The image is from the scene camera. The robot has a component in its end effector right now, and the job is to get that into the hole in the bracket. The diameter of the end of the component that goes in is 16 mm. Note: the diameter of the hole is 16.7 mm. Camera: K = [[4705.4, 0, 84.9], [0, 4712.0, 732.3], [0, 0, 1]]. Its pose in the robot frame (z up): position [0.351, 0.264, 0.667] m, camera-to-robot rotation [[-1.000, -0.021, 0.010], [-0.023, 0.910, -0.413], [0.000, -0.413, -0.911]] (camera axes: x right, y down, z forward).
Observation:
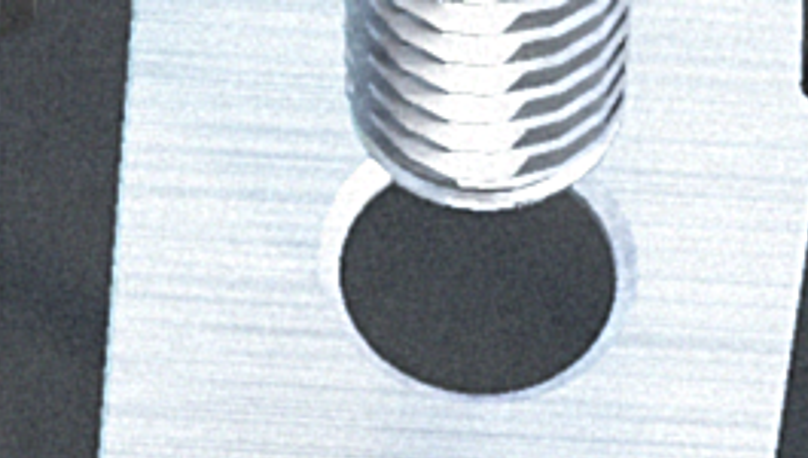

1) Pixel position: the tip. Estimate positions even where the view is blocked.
[486, 100]
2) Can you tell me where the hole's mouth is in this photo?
[479, 263]
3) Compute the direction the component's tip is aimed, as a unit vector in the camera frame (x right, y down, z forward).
[0.06, 0.49, 0.87]
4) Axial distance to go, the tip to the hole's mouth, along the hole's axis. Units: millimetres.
18.6 mm
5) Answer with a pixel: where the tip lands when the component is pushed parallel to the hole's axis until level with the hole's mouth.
[461, 268]
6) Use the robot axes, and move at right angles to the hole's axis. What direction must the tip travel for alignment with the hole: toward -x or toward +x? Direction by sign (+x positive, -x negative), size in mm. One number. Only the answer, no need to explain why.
-1.0
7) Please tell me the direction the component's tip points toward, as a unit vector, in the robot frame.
[-0.06, 0.08, -0.99]
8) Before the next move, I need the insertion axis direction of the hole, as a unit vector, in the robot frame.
[0.00, 0.00, -1.00]
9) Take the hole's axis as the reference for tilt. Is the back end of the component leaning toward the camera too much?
No
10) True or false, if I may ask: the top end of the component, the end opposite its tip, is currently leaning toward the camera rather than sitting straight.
False
